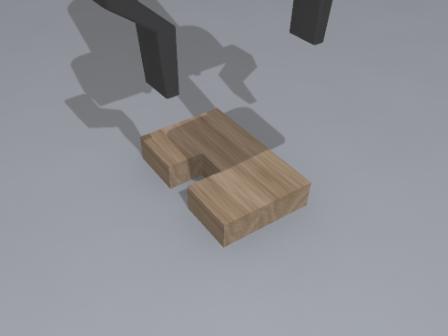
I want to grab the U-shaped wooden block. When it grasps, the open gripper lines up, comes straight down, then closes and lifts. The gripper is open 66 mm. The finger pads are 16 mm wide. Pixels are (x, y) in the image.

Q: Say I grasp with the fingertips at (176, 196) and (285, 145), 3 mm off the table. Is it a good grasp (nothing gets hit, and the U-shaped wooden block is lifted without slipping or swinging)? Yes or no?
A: Yes
